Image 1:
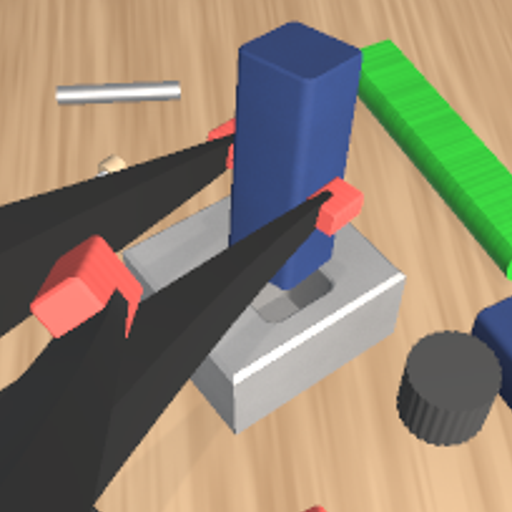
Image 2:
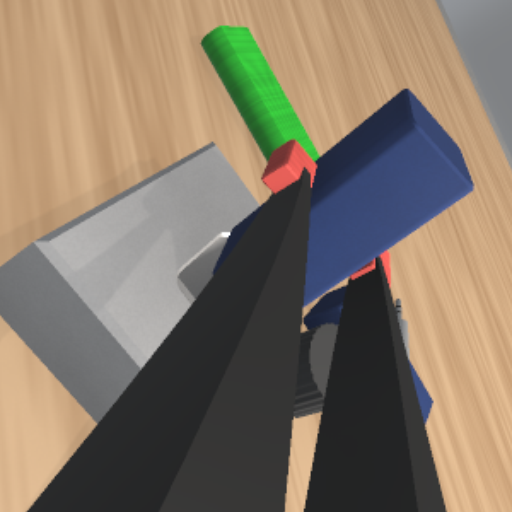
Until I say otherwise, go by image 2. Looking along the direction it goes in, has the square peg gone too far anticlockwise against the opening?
Yes
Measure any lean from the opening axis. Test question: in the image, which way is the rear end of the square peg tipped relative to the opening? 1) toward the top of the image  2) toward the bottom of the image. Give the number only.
1
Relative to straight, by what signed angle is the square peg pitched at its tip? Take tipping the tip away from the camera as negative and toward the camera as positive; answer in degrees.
+7°
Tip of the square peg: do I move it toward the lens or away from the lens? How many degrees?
Away from the lens, 7°
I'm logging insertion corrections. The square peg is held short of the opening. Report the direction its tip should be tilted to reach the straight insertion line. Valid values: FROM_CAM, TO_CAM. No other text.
FROM_CAM
